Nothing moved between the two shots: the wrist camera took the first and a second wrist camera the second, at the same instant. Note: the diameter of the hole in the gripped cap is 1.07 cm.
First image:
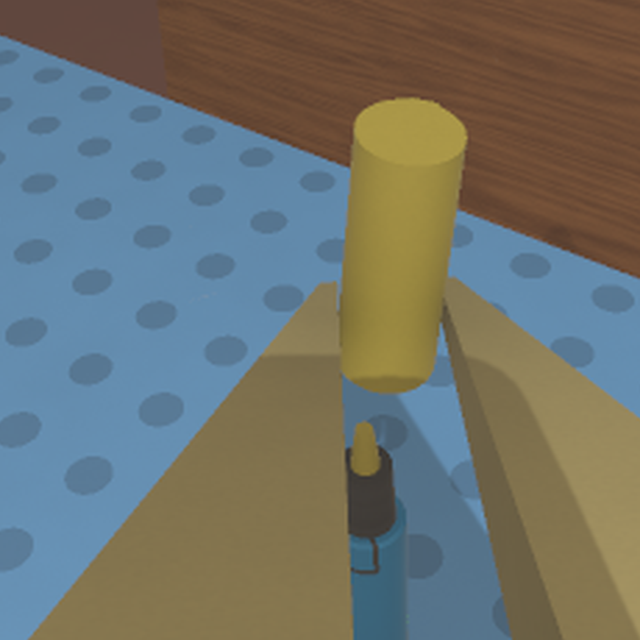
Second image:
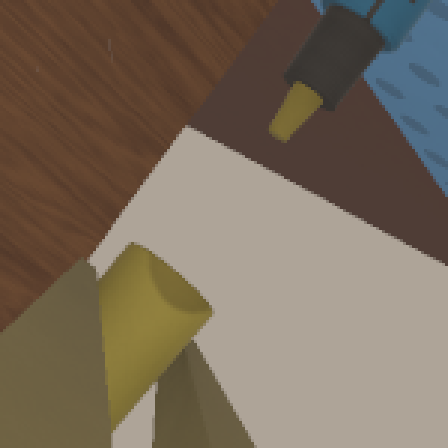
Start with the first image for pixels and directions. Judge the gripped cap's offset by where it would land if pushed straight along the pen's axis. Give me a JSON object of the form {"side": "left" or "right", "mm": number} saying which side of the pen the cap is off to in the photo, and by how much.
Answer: {"side": "right", "mm": 3}
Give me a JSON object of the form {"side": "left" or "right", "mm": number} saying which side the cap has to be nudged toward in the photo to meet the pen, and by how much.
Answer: {"side": "left", "mm": 3}
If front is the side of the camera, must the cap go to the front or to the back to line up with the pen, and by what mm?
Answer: To the back, 11 mm.
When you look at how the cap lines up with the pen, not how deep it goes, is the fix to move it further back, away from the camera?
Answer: Yes
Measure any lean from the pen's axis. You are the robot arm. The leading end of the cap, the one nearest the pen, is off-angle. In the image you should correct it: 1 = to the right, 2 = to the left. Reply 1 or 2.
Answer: 1
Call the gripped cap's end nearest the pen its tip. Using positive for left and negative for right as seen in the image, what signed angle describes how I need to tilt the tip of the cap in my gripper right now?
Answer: -5.5°
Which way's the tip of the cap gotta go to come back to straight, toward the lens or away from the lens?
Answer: Toward
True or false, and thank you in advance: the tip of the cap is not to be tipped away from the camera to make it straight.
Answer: True
